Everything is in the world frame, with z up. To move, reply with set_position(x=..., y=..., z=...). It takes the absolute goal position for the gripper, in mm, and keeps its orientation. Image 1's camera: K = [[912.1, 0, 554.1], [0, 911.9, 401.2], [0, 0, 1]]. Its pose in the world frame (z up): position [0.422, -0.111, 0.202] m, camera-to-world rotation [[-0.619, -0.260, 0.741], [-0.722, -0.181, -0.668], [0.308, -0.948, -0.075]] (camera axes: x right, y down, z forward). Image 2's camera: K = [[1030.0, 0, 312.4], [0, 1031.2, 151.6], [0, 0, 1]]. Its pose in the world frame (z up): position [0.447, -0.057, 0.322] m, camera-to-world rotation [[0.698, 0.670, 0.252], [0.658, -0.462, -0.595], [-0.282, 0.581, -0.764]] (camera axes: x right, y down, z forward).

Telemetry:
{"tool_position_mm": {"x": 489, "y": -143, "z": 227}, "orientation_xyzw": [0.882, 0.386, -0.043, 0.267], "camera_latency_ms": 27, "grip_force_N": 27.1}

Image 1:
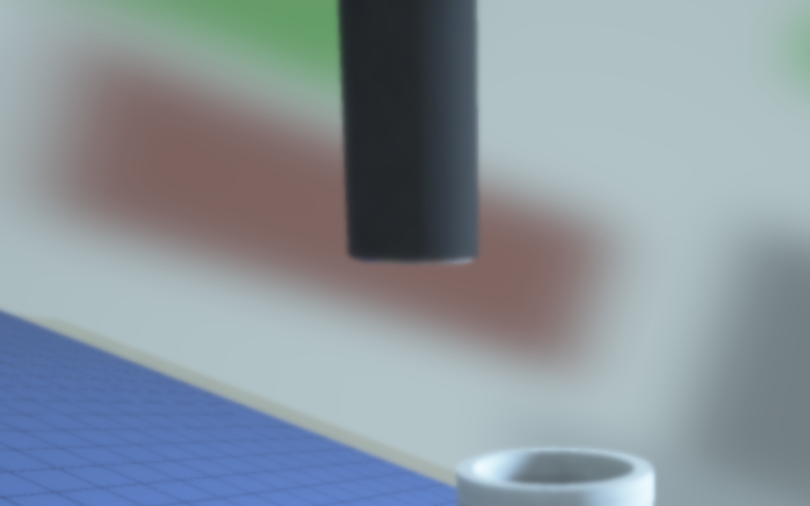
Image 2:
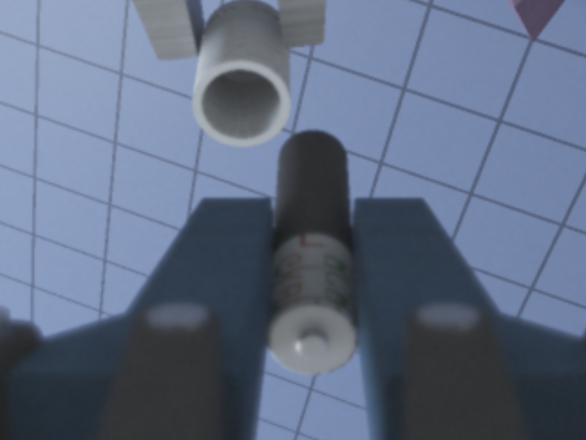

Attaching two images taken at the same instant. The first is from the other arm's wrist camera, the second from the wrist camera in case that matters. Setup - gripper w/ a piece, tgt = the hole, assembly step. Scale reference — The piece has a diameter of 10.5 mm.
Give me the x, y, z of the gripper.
{"x": 489, "y": -143, "z": 227}
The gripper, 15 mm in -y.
set_position(x=489, y=-158, z=227)
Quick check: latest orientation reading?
[0.882, 0.386, -0.043, 0.267]
